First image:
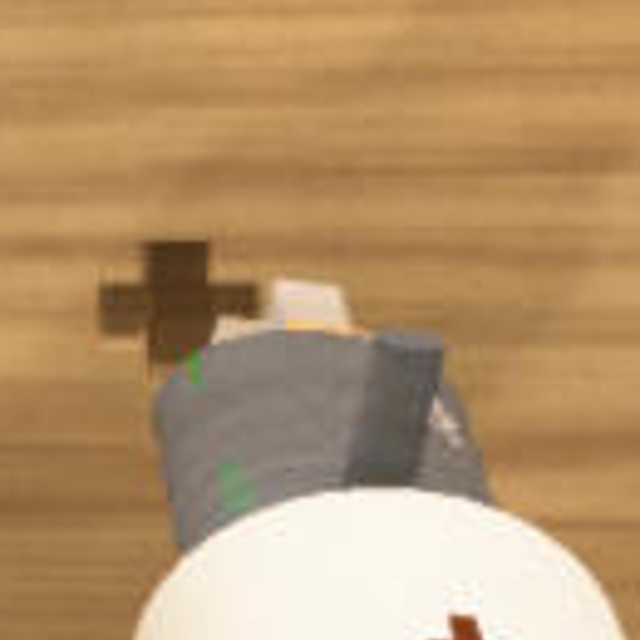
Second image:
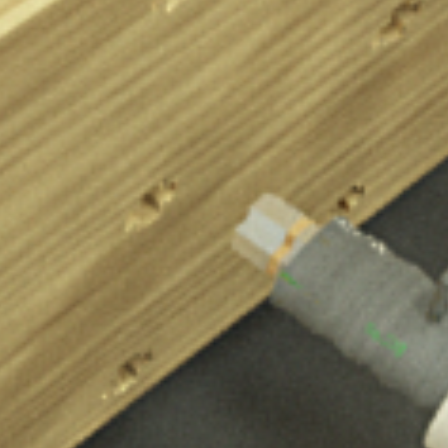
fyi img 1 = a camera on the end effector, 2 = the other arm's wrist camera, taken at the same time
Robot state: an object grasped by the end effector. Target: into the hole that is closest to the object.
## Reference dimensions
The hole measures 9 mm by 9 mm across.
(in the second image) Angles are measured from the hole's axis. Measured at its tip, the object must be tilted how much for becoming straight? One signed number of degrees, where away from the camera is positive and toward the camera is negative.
+2°
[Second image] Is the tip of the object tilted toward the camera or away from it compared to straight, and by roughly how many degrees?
Toward the camera, 2°
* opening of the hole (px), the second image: (151, 205)
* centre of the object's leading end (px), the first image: (290, 352)
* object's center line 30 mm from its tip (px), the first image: (362, 617)
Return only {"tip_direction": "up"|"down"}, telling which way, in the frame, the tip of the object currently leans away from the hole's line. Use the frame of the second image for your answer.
{"tip_direction": "down"}
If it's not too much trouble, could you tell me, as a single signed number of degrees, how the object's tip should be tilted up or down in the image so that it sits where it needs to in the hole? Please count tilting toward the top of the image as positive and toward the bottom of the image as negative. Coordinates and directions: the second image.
+9°
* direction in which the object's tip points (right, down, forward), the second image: [-0.76, -0.56, 0.34]
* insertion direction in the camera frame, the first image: [0.15, -0.51, 0.85]
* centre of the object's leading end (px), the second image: (251, 220)
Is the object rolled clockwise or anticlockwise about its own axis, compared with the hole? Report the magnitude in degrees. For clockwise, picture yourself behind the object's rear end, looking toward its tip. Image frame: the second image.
clockwise, 11°
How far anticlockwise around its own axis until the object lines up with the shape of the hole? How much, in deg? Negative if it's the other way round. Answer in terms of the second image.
11
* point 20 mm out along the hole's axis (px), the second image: (255, 307)
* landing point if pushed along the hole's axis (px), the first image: (298, 262)
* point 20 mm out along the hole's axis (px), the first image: (153, 483)
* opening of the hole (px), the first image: (177, 315)
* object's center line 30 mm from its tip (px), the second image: (441, 352)
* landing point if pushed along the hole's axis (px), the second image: (192, 163)
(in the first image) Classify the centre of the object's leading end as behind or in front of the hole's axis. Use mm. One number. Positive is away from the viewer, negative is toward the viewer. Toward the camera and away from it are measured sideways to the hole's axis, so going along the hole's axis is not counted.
-4.2
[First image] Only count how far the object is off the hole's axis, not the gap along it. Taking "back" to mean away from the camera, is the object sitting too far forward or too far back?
too far forward
